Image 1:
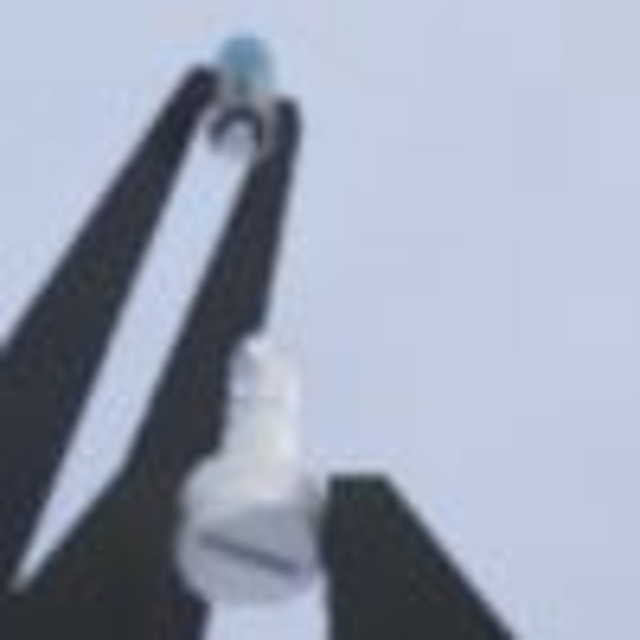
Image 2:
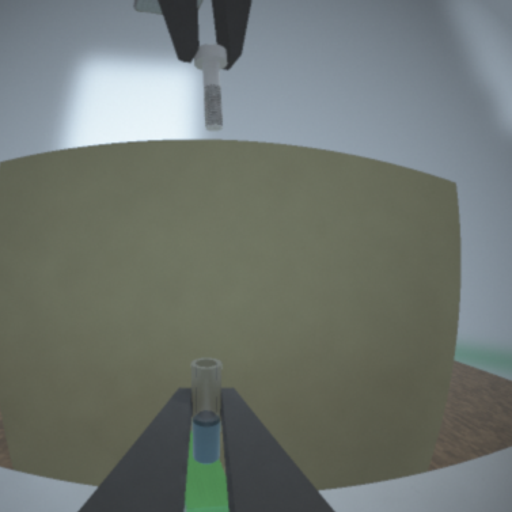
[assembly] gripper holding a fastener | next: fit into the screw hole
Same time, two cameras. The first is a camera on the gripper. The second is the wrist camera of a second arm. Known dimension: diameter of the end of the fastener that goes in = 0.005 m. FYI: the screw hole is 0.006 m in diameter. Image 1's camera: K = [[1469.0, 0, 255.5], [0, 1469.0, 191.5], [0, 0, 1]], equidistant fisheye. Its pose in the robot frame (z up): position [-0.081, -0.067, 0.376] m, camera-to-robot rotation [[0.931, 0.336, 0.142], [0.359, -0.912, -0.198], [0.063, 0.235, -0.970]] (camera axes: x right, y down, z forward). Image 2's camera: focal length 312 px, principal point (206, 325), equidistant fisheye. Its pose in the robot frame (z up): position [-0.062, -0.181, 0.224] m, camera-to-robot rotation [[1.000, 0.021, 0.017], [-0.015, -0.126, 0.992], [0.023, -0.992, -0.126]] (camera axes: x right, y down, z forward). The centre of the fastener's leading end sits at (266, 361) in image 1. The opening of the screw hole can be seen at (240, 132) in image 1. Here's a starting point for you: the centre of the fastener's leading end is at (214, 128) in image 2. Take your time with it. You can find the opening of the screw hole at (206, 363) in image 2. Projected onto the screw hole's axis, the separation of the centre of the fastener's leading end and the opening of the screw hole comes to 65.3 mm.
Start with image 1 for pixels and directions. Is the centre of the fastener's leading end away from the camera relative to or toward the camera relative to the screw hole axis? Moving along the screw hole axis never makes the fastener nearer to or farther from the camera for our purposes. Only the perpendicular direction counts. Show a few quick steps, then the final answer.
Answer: Image 1: tip at (266, 361), screw hole at (240, 132)
Image 2: tip at (214, 128), screw hole at (206, 363)
Let g be the gap along the axis, d the offset away from image 1's camera, and s the offset to the right in image 1
s ≈ 2.9 mm
In image 1 it looks 17.8 mm out along the axis: 0.3 g + 0.95 d - 0.03 s = 17.8
In image 2 it looks 61.9 mm out along the axis: 0.93 g - 0.34 d + 0.13 s = 61.9
Solving: g = 65.5 mm, d = -1.8 mm
=> toward

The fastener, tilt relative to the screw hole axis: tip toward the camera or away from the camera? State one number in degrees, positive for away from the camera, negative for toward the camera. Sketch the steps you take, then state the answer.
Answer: Tip at (266, 361)
20 mm back along its center line: (254, 494)
If it were straight, that would be at (267, 494)
The difference has a component of 0.1 px away from the camera
At about 12.79 px/mm, that's 0.1 / 12.79 = 0.0 mm
Its tail end leans asin(0.0 / 20) = 0° that way
=> 0

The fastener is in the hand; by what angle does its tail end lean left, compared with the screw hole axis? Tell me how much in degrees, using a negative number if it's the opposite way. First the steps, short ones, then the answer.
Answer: Tip at (266, 361)
20 mm back along its center line: (254, 494)
If it were straight, that would be at (267, 494)
The difference has a component of 13.2 px left
At about 15.11 px/mm, that's 13.2 / 15.11 = 0.9 mm
Its tail end leans asin(0.9 / 20) = 3° that way, so its tip points right
=> 3
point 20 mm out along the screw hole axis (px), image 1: (238, 188)
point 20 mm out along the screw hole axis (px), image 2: (206, 291)
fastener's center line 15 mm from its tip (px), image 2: (211, 83)
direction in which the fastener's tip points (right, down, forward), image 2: [0.04, 0.96, 0.26]
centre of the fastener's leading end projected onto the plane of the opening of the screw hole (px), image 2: (213, 359)
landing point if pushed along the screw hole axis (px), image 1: (265, 119)

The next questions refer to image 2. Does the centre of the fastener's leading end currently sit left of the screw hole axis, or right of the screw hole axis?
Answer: right

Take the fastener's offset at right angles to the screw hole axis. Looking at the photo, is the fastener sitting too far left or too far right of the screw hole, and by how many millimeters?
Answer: Too far right, 2.0 mm
